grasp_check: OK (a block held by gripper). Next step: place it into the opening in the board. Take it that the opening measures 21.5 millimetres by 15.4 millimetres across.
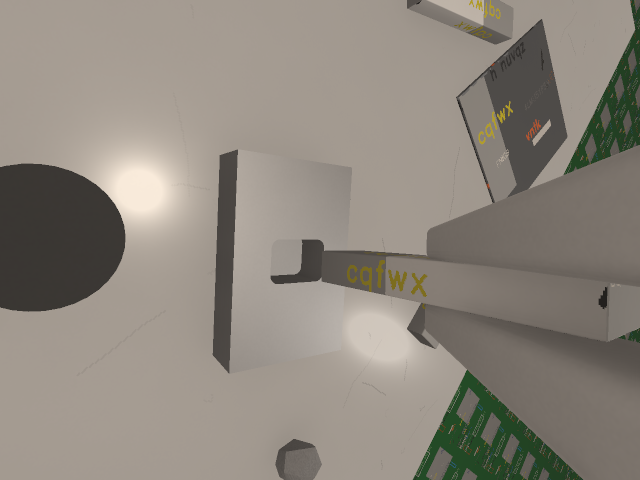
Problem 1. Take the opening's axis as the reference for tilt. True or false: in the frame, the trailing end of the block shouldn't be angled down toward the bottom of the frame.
False
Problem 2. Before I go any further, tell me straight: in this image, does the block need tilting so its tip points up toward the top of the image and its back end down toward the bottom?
Yes
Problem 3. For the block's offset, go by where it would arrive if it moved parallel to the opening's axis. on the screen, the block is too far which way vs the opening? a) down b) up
b
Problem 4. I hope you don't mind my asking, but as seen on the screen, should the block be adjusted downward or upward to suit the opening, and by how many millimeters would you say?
Downward, 2.2 mm
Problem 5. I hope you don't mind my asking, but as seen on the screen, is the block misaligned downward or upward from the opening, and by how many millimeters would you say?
Upward, 2.2 mm
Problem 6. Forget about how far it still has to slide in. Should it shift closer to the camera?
Yes
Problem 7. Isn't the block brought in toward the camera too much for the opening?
No
